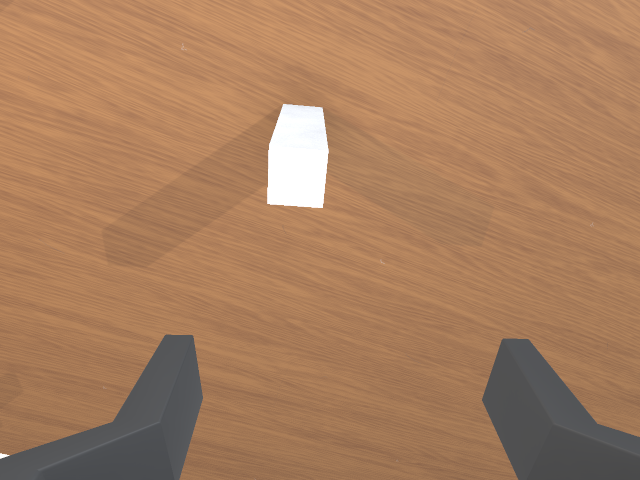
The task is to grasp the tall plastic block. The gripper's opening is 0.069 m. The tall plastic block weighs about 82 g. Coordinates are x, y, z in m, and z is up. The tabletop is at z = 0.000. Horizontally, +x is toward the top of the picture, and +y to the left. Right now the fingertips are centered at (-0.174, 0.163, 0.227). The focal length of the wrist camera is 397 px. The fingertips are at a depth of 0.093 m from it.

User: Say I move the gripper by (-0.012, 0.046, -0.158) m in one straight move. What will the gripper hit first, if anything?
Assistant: The tall plastic block

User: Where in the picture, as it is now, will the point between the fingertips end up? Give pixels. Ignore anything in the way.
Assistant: (248, 182)

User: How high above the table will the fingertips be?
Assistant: 0.068 m
